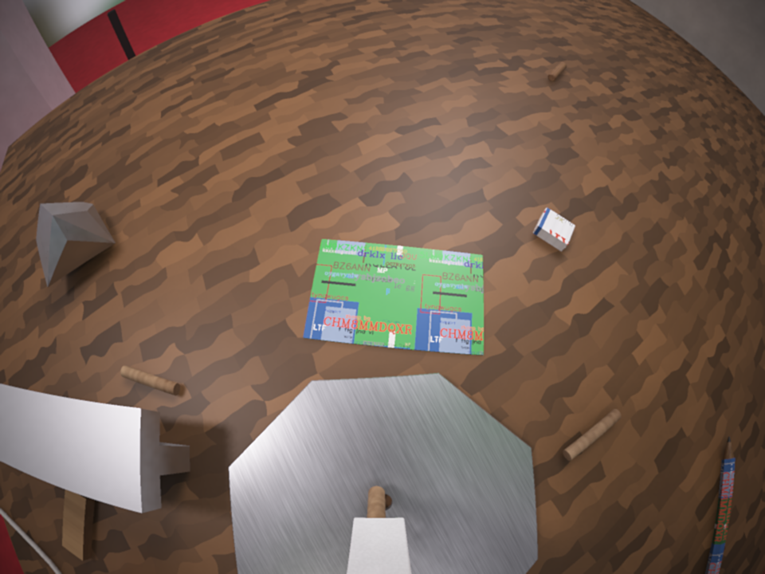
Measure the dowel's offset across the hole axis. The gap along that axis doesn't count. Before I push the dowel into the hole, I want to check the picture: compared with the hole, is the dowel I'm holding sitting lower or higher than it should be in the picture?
higher
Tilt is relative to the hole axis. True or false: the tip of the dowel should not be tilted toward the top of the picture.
True
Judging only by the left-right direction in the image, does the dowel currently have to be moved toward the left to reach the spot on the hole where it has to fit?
No
